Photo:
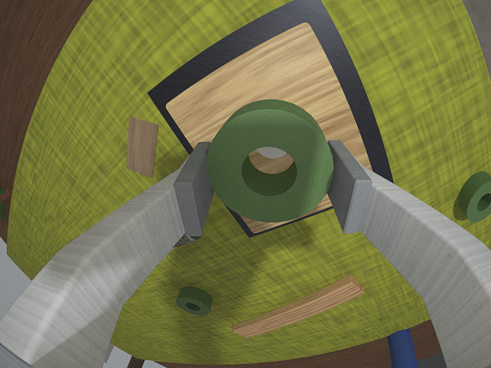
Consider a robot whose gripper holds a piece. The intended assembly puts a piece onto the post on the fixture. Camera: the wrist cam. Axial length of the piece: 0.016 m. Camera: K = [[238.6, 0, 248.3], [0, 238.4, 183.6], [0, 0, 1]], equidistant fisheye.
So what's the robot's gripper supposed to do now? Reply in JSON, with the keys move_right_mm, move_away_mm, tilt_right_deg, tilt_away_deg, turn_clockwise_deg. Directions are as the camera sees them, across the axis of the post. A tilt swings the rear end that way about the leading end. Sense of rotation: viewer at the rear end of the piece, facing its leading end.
{"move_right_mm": -0.2, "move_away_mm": -0.4, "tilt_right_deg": 0, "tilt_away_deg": 0, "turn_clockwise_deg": 0}
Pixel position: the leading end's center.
(271, 153)
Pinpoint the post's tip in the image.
(272, 141)
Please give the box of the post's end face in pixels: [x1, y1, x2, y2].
[254, 124, 291, 158]
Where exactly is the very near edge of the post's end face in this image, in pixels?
(275, 124)
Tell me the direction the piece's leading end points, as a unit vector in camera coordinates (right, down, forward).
[0.14, -0.51, 0.85]
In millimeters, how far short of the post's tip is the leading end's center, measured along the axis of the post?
11.4 mm
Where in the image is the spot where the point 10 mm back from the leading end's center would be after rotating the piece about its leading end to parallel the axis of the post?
(270, 164)
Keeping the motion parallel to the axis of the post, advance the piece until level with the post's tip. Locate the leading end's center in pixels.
(273, 142)
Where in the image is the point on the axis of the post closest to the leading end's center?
(271, 152)
